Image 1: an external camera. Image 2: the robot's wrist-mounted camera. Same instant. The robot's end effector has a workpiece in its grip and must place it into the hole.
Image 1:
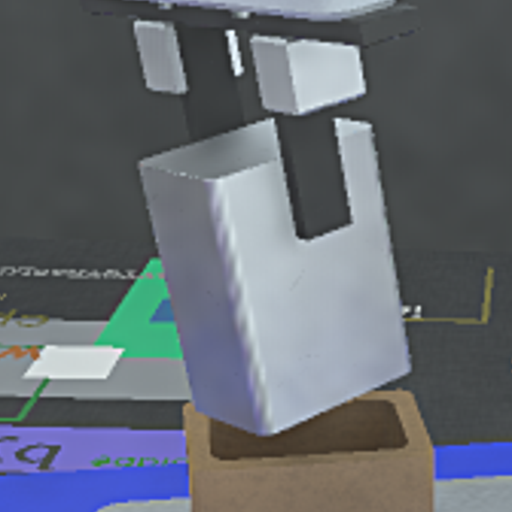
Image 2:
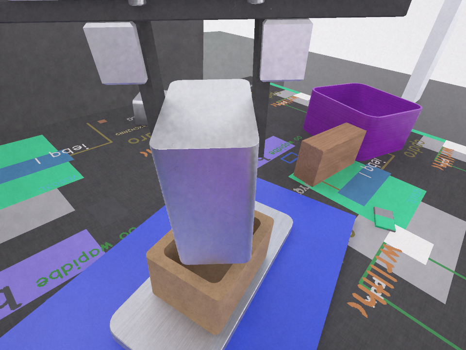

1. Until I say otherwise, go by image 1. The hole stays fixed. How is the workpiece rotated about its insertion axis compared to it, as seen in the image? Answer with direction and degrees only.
counterclockwise 32 degrees
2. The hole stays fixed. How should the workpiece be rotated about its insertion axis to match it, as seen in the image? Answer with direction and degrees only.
clockwise 32 degrees
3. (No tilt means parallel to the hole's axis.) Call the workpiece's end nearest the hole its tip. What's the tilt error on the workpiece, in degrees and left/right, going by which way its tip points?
8° right
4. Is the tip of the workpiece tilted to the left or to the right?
The tip is tilted to the right.
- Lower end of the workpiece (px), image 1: (304,388)
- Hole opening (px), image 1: (306,428)
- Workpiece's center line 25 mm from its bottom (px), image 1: (288,307)
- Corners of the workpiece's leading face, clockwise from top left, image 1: (188,408), (338,344), (417,368), (265,438)
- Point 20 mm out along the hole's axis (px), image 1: (303,364)
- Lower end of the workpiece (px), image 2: (216,220)
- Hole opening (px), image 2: (215,235)
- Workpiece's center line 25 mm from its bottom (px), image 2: (214,190)
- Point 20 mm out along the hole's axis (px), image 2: (217,211)
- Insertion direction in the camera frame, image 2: [-0.07, 0.81, 0.58]
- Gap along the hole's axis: 12.5 mm
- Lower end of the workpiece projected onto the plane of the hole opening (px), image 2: (215,235)
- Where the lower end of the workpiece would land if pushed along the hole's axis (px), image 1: (306,428)
